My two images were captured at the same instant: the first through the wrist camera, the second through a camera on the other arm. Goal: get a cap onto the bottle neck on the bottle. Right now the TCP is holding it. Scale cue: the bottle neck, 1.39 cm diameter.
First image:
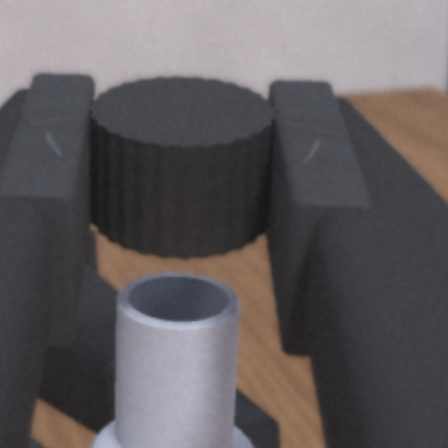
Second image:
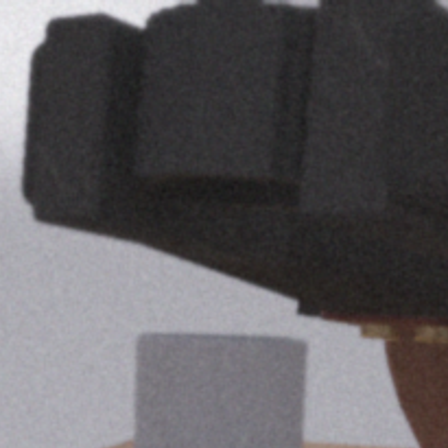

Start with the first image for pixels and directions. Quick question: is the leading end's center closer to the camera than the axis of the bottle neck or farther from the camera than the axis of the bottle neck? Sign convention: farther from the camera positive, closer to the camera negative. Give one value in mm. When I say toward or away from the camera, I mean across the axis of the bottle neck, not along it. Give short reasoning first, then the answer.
The first image: leading end at (179, 215), bottle neck at (178, 298)
The second image: leading end at (250, 193), bottle neck at (222, 336)
Let g be the gap along the axis, d the offset away from the first image's camera, and s the offset to the right in the first image
s ≈ -0.2 mm
In the first image it looks 8.8 mm out along the axis: 0.9 g + 0.45 d = 8.8
In the second image it looks 1.8 mm across the axis (right is positive): -0.58 d - 0.82 s = 1.8
Solving: g = 11.2 mm, d = -2.8 mm
Final answer: -2.8

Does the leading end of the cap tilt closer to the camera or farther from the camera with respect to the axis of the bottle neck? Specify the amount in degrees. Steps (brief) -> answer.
If it were straight, the cap would be seen about 68° from end-on
It's seen about 62° from end-on
Its back end leans 68 - 62 = 6° closer to the camera, so its leading end points farther from the camera
Final answer: 6 degrees farther

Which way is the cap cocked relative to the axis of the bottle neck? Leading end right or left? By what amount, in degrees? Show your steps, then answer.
Leading end at (179, 215)
10 mm back along its center line: (181, 129)
If it were straight, that would be at (182, 126)
The difference has a component of 0.5 px left
At about 9.56 px/mm, that's 0.5 / 9.56 = 0.1 mm
Its back end leans asin(0.1 / 10) = 1° that way, so its leading end points right
Final answer: 1 degree right

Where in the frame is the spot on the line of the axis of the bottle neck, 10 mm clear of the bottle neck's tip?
(180, 216)

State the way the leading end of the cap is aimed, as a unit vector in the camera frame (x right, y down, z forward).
[-0.01, 0.92, 0.39]

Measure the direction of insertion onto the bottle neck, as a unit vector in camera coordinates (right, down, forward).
[-0.02, 0.95, 0.30]

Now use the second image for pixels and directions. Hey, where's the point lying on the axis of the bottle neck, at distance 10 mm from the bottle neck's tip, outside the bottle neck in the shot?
(226, 208)

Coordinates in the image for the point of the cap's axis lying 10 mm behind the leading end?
(262, 63)

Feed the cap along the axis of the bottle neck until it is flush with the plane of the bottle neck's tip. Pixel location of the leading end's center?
(244, 336)

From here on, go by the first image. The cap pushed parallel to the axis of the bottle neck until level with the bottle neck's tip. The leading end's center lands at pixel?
(176, 310)
